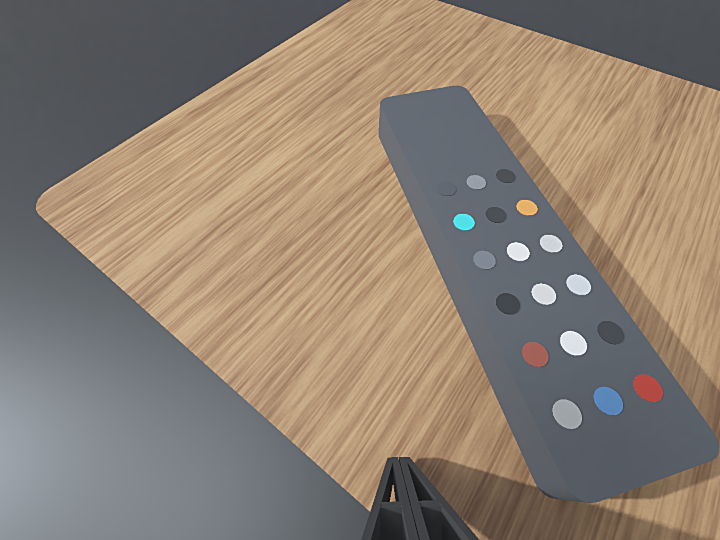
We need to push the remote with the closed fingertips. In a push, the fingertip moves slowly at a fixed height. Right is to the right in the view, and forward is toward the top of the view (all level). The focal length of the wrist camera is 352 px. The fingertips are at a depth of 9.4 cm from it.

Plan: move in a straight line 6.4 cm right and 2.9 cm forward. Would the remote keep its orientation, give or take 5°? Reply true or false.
false
